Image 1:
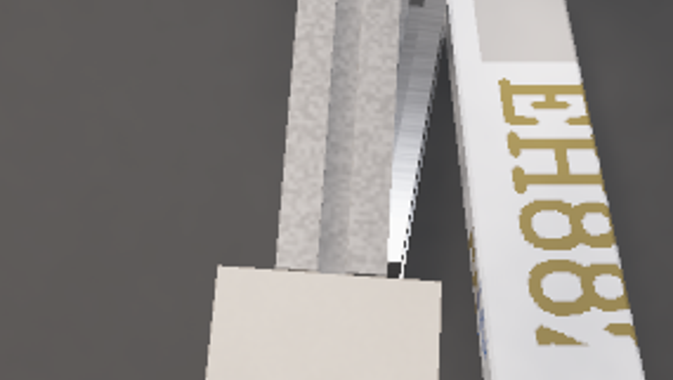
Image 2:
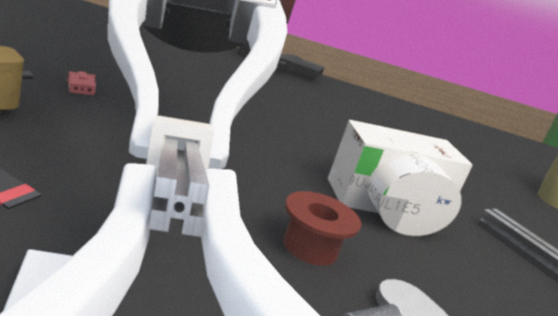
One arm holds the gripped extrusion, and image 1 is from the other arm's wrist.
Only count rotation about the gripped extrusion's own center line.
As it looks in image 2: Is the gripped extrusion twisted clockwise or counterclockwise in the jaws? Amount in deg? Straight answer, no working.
6 degrees clockwise
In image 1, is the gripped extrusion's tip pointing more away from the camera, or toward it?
Toward
